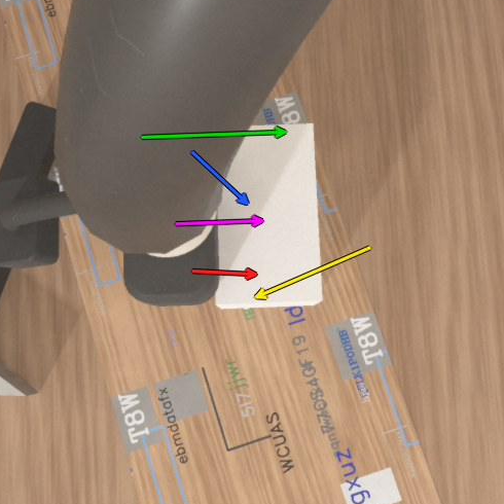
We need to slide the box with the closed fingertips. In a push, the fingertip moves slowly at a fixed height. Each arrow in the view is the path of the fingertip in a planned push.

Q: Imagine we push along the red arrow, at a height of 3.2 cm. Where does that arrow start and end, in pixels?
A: From [192, 271] to [255, 274]

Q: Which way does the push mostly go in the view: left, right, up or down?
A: right

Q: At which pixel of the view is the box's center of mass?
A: [264, 220]

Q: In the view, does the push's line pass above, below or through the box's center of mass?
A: Below it

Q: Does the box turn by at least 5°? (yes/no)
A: yes
